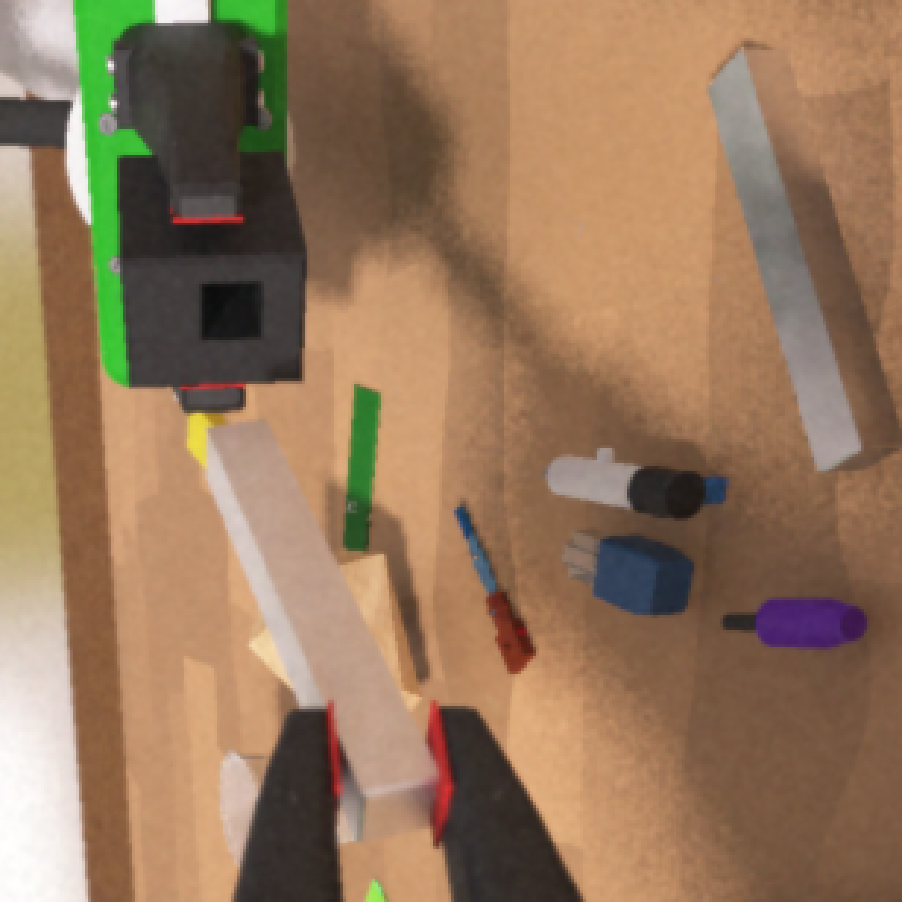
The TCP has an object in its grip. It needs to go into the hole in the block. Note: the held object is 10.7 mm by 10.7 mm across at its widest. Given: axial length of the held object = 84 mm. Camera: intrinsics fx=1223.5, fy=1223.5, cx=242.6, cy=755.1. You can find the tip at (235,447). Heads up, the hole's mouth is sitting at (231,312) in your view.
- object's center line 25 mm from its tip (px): (274,534)
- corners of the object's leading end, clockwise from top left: (208,427), (261,419), (261,466), (209,474)
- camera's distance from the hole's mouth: 24.3 cm
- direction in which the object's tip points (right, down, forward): [-0.26, -0.73, 0.64]
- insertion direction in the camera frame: [-0.08, -0.74, 0.67]
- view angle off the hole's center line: 28.4°
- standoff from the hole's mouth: 32 mm
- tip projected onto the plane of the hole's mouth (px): (223,352)

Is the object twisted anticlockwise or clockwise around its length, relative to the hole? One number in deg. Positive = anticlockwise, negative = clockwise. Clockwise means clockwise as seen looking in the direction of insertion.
0.0

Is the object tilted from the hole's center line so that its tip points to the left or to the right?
left

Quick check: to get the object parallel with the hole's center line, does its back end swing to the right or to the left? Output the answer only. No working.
left

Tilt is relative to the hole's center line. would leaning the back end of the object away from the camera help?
no

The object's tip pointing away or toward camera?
toward

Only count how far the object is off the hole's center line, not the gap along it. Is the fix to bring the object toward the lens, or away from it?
Toward the lens, 8 mm.

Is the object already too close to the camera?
No

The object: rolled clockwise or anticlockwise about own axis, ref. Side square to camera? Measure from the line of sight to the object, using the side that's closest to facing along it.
clockwise
